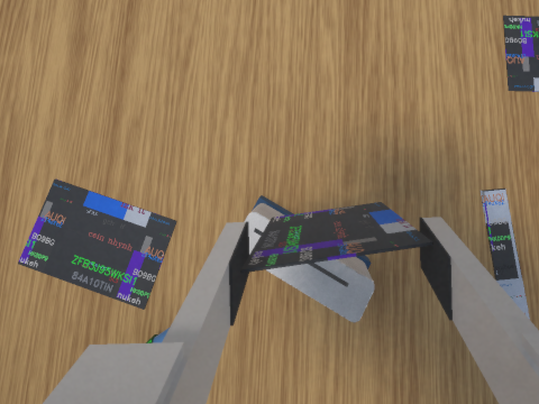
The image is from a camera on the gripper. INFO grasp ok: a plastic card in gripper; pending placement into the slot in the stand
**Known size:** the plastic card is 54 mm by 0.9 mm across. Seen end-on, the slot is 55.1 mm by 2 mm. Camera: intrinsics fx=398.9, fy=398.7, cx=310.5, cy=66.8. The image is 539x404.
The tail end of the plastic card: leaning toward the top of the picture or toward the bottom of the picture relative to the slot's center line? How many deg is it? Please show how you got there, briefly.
Tip at (326, 210)
50 mm back along its center line: (331, 231)
If it were straight, that would be at (331, 230)
The difference has a component of 1.0 px toward the bottom of the picture
At about 2.9 px/mm, that's 1.0 / 2.9 = 0.3 mm
Its tail end leans asin(0.3 / 50) = 0° that way
=> 0 deg

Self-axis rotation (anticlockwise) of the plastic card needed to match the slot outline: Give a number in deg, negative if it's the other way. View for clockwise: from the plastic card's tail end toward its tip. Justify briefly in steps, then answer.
Across its tip, its midline runs from (274, 218) to (378, 203)
Matched to the slot, that would run from (281, 184) to (373, 237)
So it's rolled about 37° anticlockwise
=> -37

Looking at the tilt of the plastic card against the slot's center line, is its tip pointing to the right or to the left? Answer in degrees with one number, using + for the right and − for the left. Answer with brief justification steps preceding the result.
Tip at (326, 210)
50 mm back along its center line: (331, 231)
If it were straight, that would be at (331, 230)
The difference has a component of 0.1 px to the left
At about 2.73 px/mm, that's 0.1 / 2.73 = 0.0 mm
Its tail end leans asin(0.0 / 50) = 0° that way
=> 0

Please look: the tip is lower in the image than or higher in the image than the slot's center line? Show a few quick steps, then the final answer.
Tip at (326, 210), slot at (300, 257)
Gap along the axis ≈ 15.8 mm
Pushed straight in, it lands at (325, 206)
Its miss has a component of 51.0 px toward the top of the picture
Scale that way ≈ 2.04 px/mm
Offset = 51.0 / 2.04 = 25.0 mm
=> Higher

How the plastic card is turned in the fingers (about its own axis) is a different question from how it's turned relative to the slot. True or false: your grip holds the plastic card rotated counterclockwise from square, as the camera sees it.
True

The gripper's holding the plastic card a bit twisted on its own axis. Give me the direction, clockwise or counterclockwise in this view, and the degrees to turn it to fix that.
Clockwise, 6°
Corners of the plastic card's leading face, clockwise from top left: (274, 217), (378, 202), (378, 204), (274, 218)
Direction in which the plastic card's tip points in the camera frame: [0.00, 0.20, 0.98]
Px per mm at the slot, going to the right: 1.9
